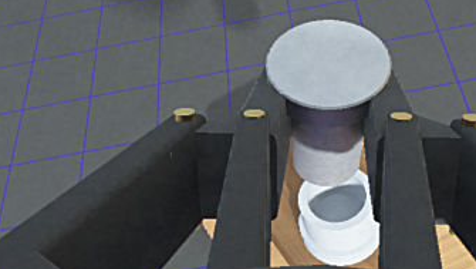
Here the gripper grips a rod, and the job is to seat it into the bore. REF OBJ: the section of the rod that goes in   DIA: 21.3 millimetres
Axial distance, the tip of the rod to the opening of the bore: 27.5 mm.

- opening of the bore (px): (336, 196)
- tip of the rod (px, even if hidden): (326, 161)
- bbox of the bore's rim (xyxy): [306, 171, 366, 222]
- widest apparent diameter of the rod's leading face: 56 px
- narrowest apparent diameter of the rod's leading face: 45 px
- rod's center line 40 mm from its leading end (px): (328, 73)
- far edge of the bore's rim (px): (332, 172)
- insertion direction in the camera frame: [0.14, 0.59, 0.79]
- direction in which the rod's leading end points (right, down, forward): [0.02, 0.60, 0.80]
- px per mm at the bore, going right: 2.8
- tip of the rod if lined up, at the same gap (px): (328, 151)
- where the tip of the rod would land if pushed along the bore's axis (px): (334, 206)
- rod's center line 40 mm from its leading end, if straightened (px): (310, 75)
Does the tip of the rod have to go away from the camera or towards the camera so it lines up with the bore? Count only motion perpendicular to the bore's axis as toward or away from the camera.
away
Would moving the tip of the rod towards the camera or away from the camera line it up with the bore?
away
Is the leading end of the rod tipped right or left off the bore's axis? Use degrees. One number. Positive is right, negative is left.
-7
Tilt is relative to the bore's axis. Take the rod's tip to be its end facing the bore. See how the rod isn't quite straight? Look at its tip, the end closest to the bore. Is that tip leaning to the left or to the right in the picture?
Left
